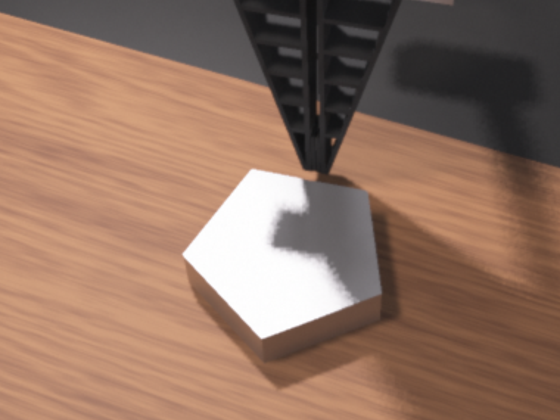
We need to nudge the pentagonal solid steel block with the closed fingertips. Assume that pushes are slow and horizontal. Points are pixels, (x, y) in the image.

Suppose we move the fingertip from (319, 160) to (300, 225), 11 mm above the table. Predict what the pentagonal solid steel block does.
It slides along with almost no turn.
